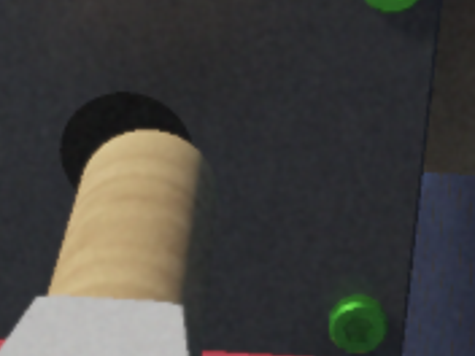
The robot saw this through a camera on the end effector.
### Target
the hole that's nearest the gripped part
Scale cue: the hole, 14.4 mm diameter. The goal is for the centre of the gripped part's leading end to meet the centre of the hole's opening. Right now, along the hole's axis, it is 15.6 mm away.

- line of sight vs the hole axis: 25 deg
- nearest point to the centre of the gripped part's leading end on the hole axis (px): (114, 219)
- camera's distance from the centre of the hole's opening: 20.8 cm

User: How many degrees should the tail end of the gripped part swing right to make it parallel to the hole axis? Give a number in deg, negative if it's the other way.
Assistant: 1
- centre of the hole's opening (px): (126, 154)

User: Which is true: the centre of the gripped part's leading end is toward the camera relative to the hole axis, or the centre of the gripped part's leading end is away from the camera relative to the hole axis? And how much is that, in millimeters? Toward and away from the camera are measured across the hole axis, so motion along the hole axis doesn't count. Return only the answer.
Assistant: toward, 3 mm

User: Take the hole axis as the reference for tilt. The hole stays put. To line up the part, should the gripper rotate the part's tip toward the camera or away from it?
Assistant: Rotate the tip 5° toward the camera.

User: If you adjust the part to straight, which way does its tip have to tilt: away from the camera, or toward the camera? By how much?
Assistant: Toward the camera, 5 degrees
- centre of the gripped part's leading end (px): (149, 196)
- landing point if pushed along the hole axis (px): (159, 132)
